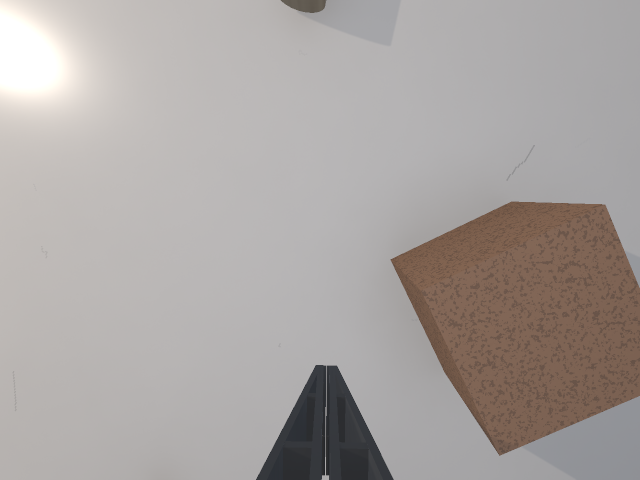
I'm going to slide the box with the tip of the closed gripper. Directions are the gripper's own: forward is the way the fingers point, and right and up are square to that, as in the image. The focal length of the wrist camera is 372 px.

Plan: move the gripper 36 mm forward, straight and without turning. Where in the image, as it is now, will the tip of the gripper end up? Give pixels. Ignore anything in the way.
(326, 342)

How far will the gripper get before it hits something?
All the way
